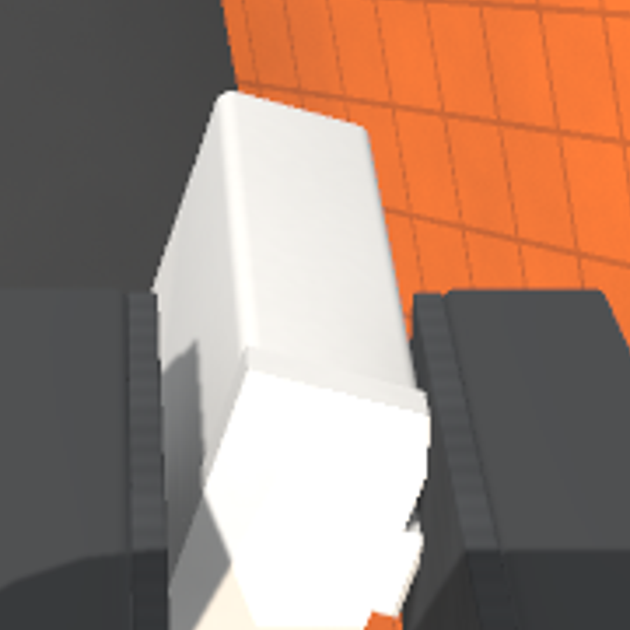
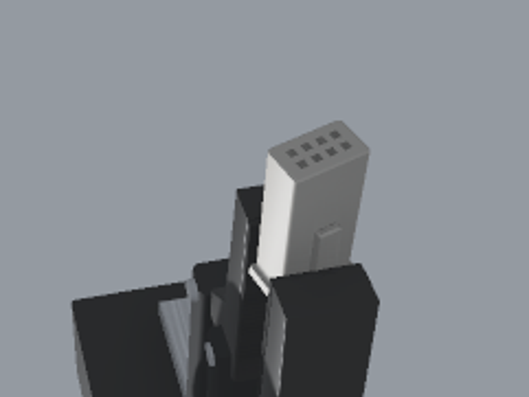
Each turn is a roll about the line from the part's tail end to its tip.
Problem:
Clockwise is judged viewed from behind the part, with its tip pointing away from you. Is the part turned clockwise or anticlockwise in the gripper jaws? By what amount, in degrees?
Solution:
16° clockwise
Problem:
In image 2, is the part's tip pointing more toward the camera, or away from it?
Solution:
Toward
